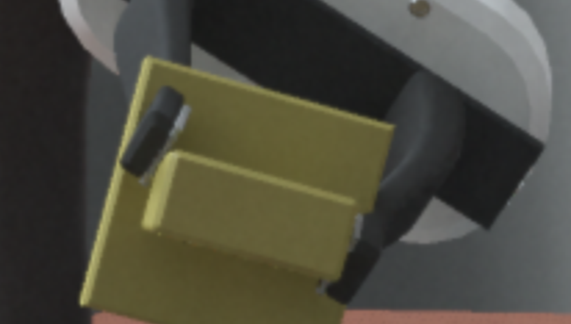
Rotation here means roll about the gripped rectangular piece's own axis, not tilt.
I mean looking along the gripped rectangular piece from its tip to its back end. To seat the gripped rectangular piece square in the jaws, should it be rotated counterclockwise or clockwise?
clockwise
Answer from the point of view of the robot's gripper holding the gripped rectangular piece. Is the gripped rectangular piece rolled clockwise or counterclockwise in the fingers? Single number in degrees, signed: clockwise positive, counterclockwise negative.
17
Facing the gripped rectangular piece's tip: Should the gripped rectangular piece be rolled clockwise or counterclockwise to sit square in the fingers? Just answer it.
clockwise
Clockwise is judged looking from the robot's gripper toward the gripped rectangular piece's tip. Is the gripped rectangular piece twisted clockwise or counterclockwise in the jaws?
clockwise
